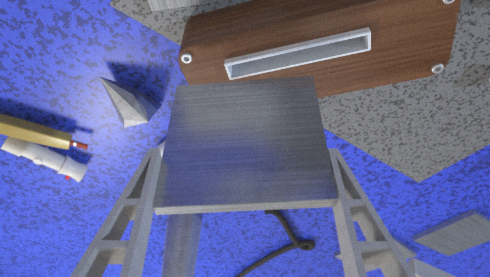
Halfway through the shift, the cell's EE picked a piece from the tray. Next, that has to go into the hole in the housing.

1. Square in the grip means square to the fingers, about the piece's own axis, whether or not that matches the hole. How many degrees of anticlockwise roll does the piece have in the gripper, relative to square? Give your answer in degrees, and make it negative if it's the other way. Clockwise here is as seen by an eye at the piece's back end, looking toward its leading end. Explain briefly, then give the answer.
Across its leading end, its midline runs from (178, 89) to (312, 79)
Square in the fingers, that would run from (176, 84) to (312, 85)
So it's rolled about 6° anticlockwise
Answer: 6
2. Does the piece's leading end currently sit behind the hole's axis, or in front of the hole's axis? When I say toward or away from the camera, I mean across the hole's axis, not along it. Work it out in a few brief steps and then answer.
Leading end at (244, 84), hole at (296, 57)
Gap along the axis ≈ 10.6 mm
Pushed straight in, it lands at (244, 70)
Its miss has a component of 8.0 px away from the viewer
Scale that way ≈ 1.76 px/mm
Offset = 8.0 / 1.76 = 4.5 mm
Answer: behind
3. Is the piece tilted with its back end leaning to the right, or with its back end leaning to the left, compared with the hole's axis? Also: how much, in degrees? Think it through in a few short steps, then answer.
Leading end at (244, 84)
50 mm back along its center line: (243, 172)
If it were straight, that would be at (244, 171)
The difference has a component of 1.0 px to the left
At about 2.73 px/mm, that's 1.0 / 2.73 = 0.4 mm
Its back end leans asin(0.4 / 50) = 0° that way
Answer: 0°
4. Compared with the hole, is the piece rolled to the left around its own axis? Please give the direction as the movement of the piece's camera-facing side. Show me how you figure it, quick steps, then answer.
Across its leading end, its midline runs from (178, 89) to (312, 79)
Matched to the hole, that would run from (181, 97) to (312, 71)
So it's rolled about 9° to the right
Answer: no
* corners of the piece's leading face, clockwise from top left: (176, 85), (313, 75), (312, 83), (179, 93)
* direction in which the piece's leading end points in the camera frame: [0.01, -0.75, 0.66]
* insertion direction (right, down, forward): [0.00, -0.73, 0.68]
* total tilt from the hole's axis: 1°
